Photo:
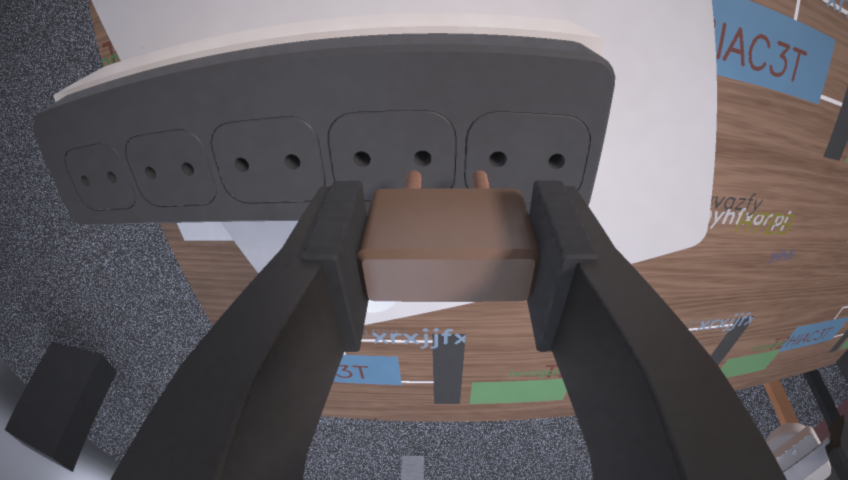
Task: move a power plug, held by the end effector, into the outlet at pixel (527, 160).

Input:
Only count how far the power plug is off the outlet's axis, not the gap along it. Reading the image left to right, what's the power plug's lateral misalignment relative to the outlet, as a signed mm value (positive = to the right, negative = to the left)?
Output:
-25 mm
